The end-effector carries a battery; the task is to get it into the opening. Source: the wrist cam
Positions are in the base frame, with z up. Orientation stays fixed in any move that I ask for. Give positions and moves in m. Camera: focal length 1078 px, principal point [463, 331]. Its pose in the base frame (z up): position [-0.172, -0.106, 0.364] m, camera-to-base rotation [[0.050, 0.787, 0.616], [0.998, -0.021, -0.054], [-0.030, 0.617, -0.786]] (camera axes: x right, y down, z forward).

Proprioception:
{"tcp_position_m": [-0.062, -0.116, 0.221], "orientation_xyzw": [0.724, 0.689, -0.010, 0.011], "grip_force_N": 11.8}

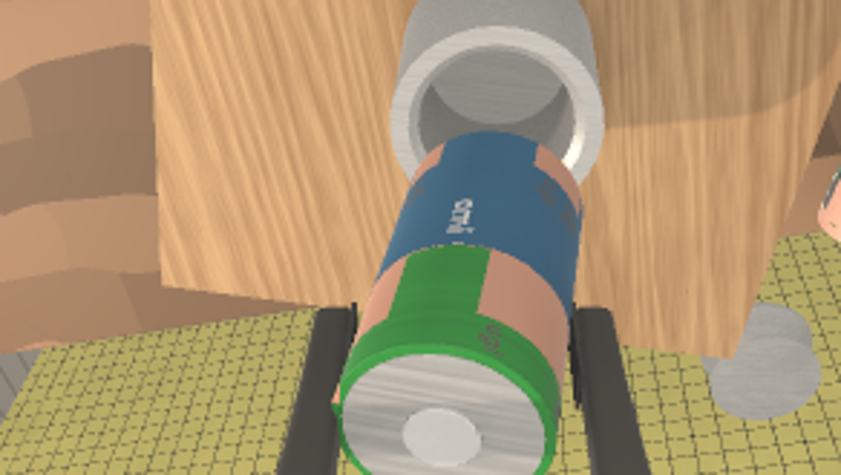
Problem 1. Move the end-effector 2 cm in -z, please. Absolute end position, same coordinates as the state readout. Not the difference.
[-0.062, -0.116, 0.201]
